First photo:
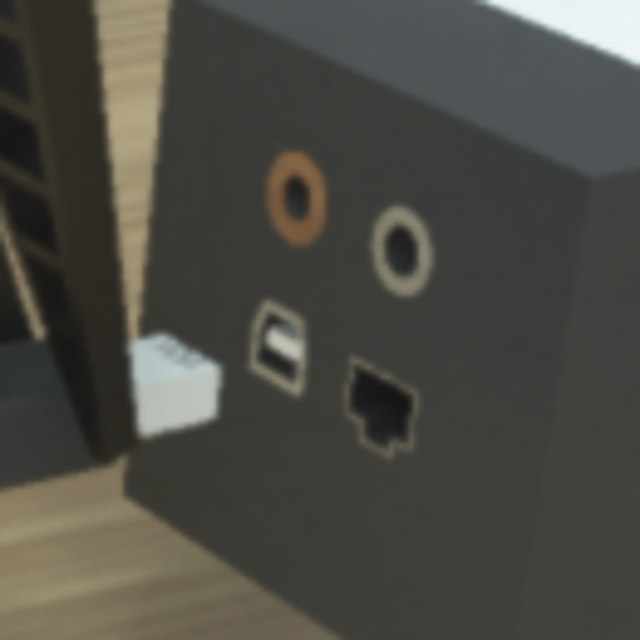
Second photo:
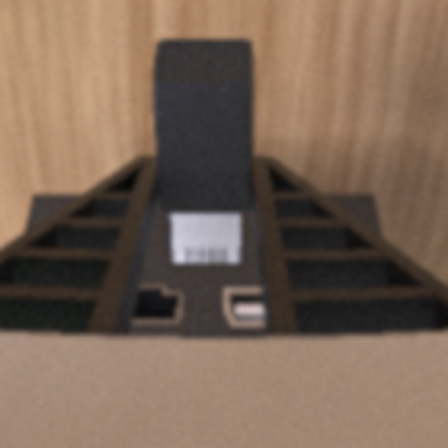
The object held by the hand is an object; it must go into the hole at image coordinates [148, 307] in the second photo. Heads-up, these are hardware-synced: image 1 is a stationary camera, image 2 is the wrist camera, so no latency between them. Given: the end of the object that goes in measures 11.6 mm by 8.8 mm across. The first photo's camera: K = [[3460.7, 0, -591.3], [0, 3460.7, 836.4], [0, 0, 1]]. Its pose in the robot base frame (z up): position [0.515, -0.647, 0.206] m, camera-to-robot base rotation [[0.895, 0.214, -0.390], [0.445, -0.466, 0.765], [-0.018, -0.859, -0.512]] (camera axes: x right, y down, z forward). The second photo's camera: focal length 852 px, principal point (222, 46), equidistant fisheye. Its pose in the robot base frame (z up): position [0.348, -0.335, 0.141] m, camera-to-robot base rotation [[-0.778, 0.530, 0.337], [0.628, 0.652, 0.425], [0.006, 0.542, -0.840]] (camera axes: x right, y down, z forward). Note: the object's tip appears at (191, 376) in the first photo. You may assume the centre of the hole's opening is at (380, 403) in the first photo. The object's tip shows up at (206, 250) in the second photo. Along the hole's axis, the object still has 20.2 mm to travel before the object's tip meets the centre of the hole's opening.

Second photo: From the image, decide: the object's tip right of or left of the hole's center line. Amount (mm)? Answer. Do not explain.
Right, 11.7 mm
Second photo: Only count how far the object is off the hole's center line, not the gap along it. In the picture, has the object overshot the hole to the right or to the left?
It has overshot to the right.
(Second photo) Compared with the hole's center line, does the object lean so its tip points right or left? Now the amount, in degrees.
0 degrees
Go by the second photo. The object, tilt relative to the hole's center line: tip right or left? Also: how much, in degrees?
0 degrees
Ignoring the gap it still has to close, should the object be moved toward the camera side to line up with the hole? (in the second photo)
No
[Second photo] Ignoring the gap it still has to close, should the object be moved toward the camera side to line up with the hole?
No
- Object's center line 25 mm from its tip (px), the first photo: (20, 413)
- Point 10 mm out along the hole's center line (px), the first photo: (315, 418)
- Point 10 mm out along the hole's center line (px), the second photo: (145, 274)
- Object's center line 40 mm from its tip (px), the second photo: (203, 70)
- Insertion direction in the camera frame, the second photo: [0.00, 0.84, 0.54]
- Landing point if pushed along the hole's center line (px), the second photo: (208, 319)
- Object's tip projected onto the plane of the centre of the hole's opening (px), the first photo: (323, 347)
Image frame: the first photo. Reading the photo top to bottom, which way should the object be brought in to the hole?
Toward the bottom
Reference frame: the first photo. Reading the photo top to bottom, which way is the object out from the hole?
Toward the top
